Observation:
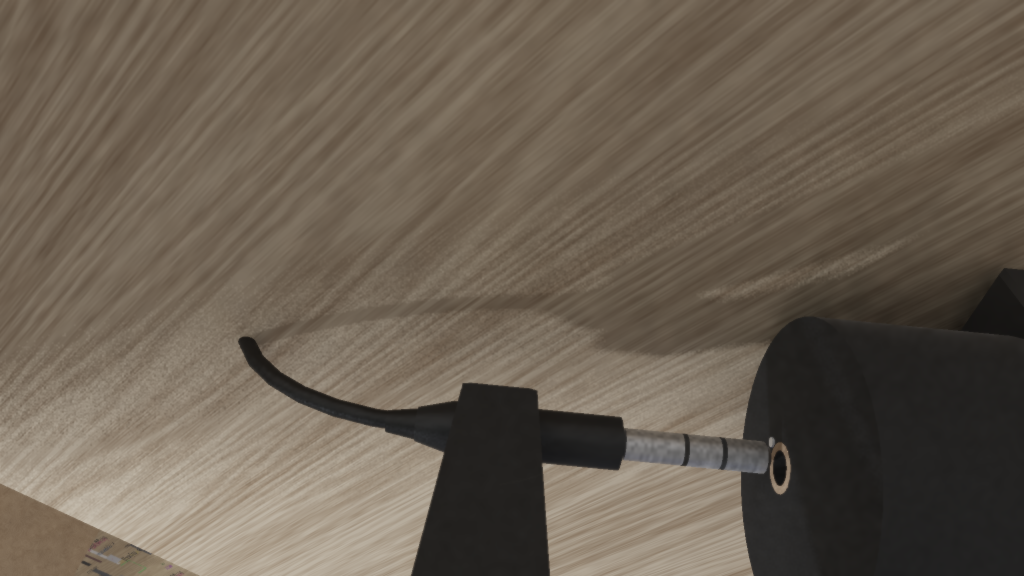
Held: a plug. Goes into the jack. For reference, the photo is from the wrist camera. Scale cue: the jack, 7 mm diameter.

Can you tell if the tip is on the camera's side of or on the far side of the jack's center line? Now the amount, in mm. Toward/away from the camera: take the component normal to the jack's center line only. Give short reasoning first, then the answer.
Tip at (767, 457), jack at (779, 468)
Gap along the axis ≈ 2.0 mm
Pushed straight in, it lands at (776, 458)
Its miss has a component of 3.0 px away from the camera
Scale that way ≈ 2.01 px/mm
Offset = 3.0 / 2.01 = 1.5 mm
Final answer: Far side, 1.5 mm
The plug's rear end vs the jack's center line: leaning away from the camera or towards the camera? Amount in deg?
0°
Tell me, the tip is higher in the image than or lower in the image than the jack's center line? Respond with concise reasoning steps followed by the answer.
Tip at (767, 457), jack at (779, 468)
Gap along the axis ≈ 2.0 mm
Pushed straight in, it lands at (776, 458)
Its miss has a component of 9.0 px up in the image
Scale that way ≈ 5.13 px/mm
Offset = 9.0 / 5.13 = 1.8 mm
Final answer: Higher
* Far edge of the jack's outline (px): (773, 467)
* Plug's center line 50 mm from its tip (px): (520, 433)
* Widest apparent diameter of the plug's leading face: 23 px
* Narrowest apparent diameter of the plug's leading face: 8 px
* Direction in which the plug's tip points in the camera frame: [1.00, 0.10, 0.00]
